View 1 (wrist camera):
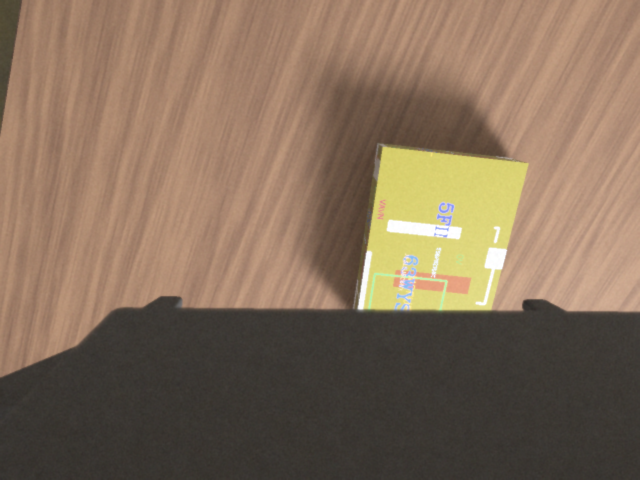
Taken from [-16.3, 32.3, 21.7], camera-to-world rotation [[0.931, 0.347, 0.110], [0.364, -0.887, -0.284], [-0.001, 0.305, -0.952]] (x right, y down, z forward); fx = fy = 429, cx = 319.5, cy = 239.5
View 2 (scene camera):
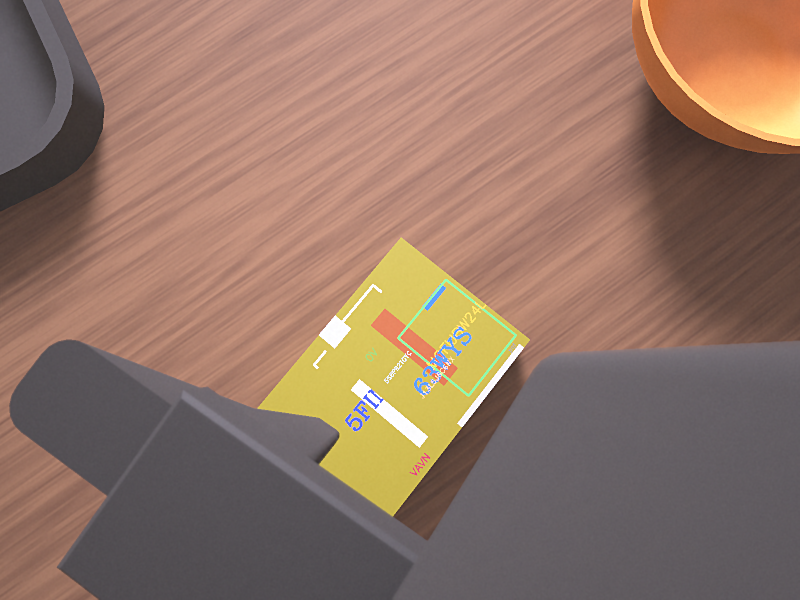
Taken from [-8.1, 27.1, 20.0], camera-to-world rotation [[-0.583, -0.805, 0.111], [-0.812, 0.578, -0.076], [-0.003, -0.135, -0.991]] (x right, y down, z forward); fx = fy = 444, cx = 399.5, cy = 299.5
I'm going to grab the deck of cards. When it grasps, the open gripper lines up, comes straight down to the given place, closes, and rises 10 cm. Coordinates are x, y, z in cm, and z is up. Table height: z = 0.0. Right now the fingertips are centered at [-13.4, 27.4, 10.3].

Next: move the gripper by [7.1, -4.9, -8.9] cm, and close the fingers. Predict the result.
The fingers miss it, and close on air.

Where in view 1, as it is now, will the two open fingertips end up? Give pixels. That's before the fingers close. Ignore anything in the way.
[335, 349] and [518, 350]

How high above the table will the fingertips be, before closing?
1.3 cm
